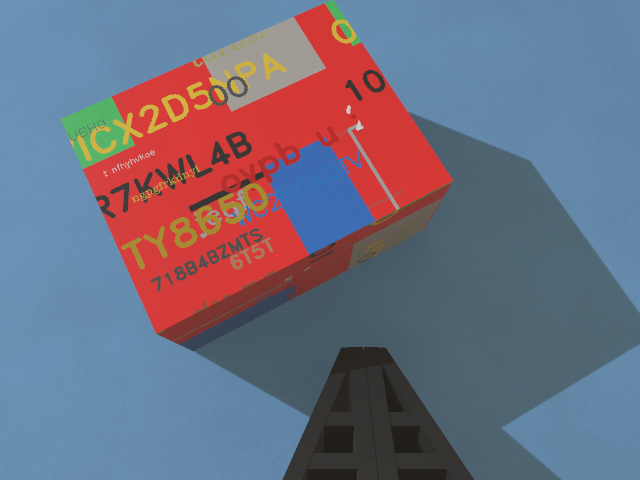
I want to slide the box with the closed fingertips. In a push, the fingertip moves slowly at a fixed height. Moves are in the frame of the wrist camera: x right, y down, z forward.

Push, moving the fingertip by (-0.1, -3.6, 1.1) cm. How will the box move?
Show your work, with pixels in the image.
The push goes from (361, 372) to (353, 210).
In the image, it goes mostly up.
The center of mass is at (261, 180). Projected to the push's height, it's at (264, 195).
The push's line passes right of the center of mass.
Pushing up, right of the center of mass, turns it counterclockwise.
Answer: It slides, and turns counterclockwise by about 25° (seen from above).
